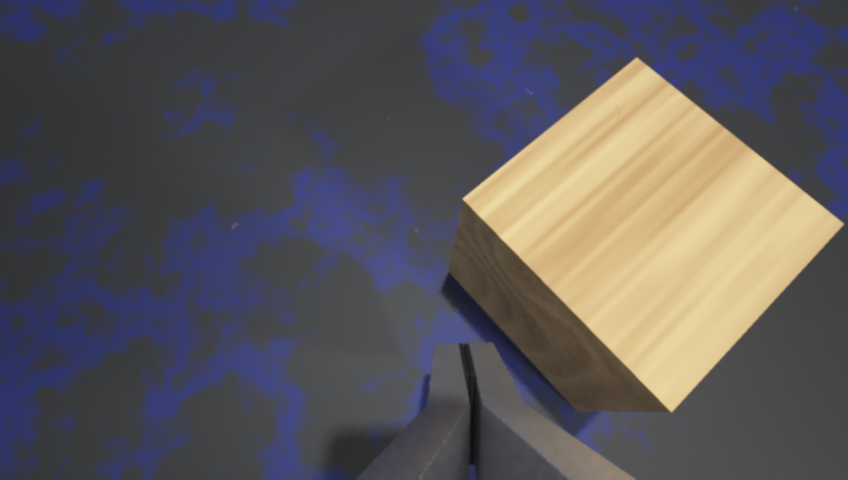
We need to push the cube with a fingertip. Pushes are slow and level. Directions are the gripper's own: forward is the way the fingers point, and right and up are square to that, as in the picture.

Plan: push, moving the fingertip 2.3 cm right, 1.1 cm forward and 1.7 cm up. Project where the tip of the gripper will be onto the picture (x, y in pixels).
(551, 299)

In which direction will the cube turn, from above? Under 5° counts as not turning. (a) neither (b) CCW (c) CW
a
